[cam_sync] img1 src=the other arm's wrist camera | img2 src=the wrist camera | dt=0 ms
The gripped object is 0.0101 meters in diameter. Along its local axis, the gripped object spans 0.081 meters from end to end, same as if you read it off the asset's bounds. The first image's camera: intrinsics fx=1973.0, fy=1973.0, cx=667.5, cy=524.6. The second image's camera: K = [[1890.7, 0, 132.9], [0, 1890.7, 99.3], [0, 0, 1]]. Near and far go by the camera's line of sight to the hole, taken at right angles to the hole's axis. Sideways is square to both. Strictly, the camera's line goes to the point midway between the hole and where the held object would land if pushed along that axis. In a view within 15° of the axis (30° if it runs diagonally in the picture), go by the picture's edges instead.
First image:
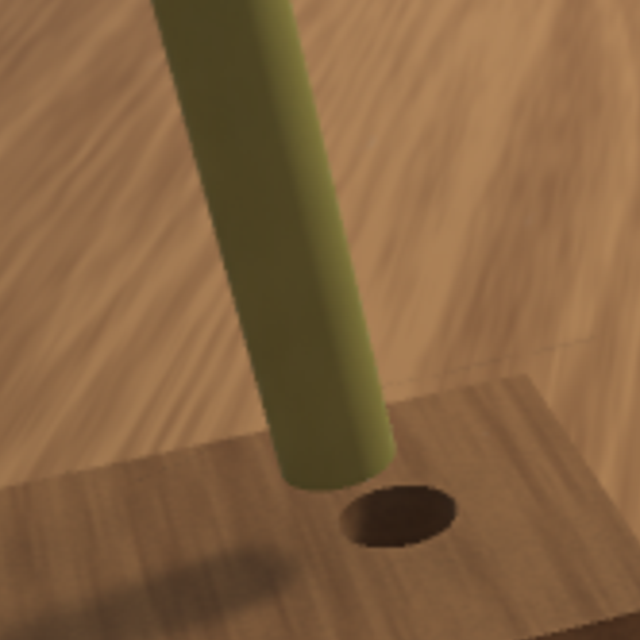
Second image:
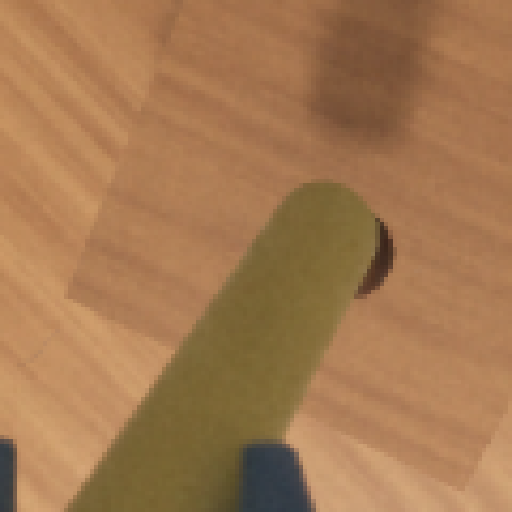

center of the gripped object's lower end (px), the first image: (338, 459)
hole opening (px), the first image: (397, 515)
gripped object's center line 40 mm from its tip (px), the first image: (224, 12)
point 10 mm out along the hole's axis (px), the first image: (382, 418)
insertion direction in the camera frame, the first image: [0.06, 0.85, 0.53]
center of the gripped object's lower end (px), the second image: (324, 232)
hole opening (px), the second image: (339, 249)
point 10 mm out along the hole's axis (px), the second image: (319, 289)
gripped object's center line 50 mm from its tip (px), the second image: (195, 451)
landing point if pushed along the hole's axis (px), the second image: (340, 202)
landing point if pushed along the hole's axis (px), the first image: (351, 537)
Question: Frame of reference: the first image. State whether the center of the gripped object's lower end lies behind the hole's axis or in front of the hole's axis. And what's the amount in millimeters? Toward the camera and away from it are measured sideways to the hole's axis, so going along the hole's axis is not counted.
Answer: in front, 2.5 mm
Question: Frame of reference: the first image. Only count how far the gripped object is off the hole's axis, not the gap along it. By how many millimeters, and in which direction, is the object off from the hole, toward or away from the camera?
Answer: 2.5 mm toward the camera
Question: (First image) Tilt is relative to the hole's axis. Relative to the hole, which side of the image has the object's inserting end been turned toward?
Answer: Right
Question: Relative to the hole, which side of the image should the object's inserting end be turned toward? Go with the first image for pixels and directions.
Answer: Left
